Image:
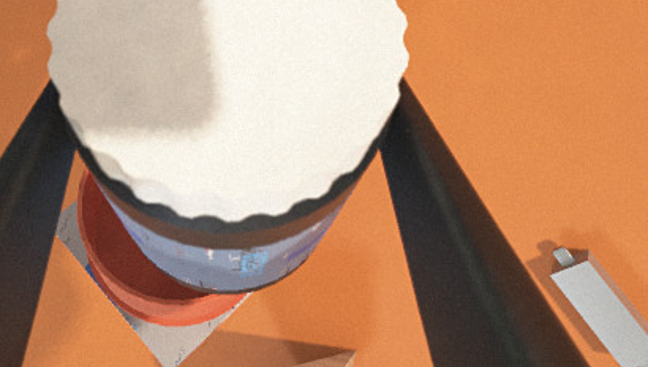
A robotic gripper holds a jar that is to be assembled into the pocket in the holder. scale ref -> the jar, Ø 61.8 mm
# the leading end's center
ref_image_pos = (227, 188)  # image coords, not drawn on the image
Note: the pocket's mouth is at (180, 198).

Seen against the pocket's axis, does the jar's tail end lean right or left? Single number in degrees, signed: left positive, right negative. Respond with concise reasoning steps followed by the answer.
Leading end at (227, 188)
50 mm back along its center line: (227, 117)
If it were straight, that would be at (248, 116)
The difference has a component of 20.0 px left
At about 4.52 px/mm, that's 20.0 / 4.52 = 4.4 mm
Its tail end leans asin(4.4 / 50) = 5° that way, so its leading end points right
Answer: 5
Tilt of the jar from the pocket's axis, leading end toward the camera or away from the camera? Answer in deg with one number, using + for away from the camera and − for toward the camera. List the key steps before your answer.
If it were straight, the jar would be seen about 19° from end-on
It's seen about 18° from end-on
Its tail end leans 19 - 18 = 1° toward the camera, so its leading end points away from the camera
Answer: 1
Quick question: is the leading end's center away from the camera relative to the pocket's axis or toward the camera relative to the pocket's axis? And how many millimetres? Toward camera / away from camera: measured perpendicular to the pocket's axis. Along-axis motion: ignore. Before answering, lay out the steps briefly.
Leading end at (227, 188), pocket at (180, 198)
Gap along the axis ≈ 23.0 mm
Pushed straight in, it lands at (221, 210)
Its miss has a component of 5.0 px toward the camera
Scale that way ≈ 2.89 px/mm
Offset = 5.0 / 2.89 = 1.7 mm
Answer: Toward, 1.7 mm
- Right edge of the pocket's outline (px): (276, 214)
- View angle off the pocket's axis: 17°
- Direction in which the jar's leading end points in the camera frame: [0.00, 0.44, 0.90]
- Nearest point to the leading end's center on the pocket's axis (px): (182, 175)
